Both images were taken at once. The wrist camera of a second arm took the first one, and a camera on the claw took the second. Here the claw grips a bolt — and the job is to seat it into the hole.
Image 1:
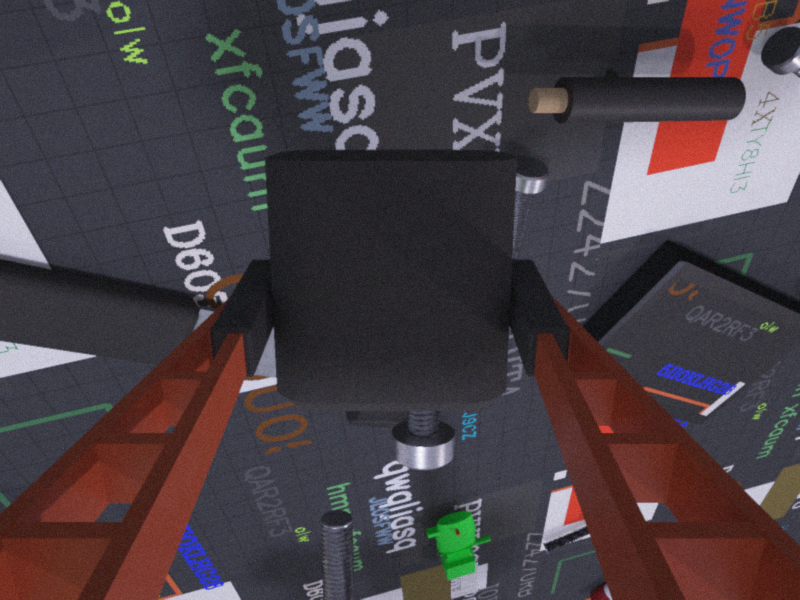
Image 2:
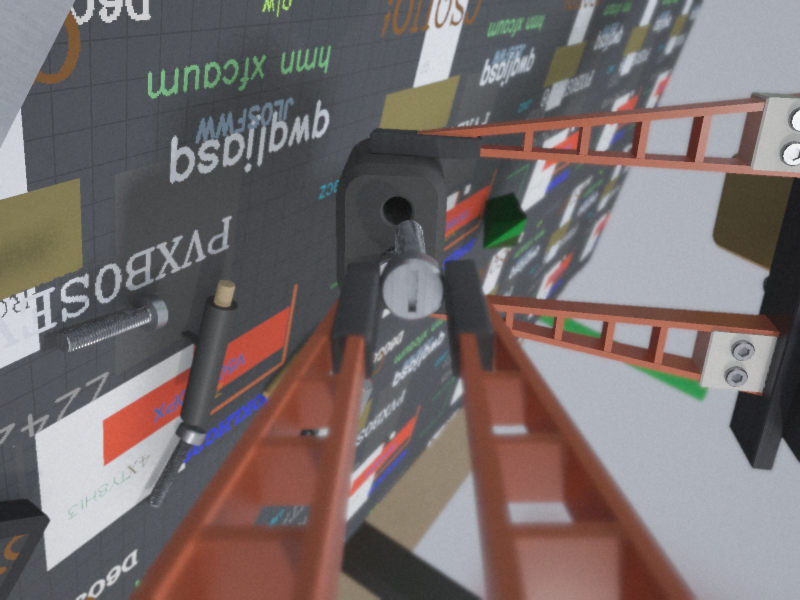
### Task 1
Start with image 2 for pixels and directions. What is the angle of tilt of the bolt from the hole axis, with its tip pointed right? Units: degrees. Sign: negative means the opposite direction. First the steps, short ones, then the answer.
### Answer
Tip at [409, 232]
30 mm back along its center line: [412, 283]
If it were straight, that would be at [409, 283]
The difference has a component of 3.0 px right
At about 5.66 px/mm, that's 3.0 / 5.66 = 0.5 mm
Its tail end leans asin(0.5 / 30) = 1° that way, so its tip points left
Answer: -1
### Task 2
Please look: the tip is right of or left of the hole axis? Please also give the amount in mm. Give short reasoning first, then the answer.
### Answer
Tip at [409, 232], hole at [397, 211]
Gap along the axis ≈ 24.6 mm
Pushed straight in, it lands at [408, 203]
Its miss has a component of 11.3 px right
Scale that way ≈ 3.99 px/mm
Offset = 11.3 / 3.99 = 2.8 mm
Answer: right, 2.8 mm
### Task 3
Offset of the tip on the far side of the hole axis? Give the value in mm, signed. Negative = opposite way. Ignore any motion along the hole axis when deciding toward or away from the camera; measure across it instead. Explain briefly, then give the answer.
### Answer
Image 2: tip at [409, 232], hole at [397, 211]
Image 1: tip at [336, 518], hole at [347, 386]
Let g be the gap along the axis, d the offset away from image 2's camera, and s the offset to the right in image 2
s ≈ 2.8 mm
In image 2 it looks 4.4 mm out along the axis: 0.27 g + 0.96 d - 0.03 s = 4.4
In image 1 it looks 23.7 mm out along the axis: 0.92 g + 0.04 d + 0.39 s = 23.7
Solving: g = 24.7 mm, d = -2.3 mm
Answer: -2.3
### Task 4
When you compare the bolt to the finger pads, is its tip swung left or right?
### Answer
left
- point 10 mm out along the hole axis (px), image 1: [348, 438]
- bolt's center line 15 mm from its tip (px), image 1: [338, 588]
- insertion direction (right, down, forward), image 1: [0.00, -0.96, -0.27]
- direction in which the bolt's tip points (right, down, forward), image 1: [0.00, -0.97, -0.25]
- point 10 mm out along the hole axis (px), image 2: [396, 223]
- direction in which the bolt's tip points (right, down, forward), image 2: [-0.01, -0.39, 0.92]
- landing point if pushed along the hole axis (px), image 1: [333, 393]
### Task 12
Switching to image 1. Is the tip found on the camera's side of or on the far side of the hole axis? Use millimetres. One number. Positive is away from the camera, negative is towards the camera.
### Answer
-2.6
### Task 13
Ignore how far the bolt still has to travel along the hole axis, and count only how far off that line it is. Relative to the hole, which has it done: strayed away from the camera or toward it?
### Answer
toward
